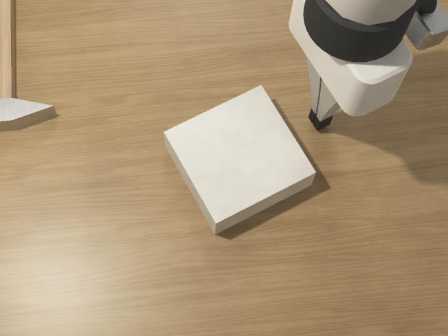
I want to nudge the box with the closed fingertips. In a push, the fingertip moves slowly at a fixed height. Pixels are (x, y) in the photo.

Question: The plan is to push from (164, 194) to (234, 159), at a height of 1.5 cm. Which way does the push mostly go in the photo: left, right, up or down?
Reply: right

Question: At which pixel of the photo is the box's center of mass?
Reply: (238, 158)

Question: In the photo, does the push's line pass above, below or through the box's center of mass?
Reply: Through it

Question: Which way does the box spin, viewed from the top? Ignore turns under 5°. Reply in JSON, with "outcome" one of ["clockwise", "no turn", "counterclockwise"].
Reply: {"outcome": "no turn"}
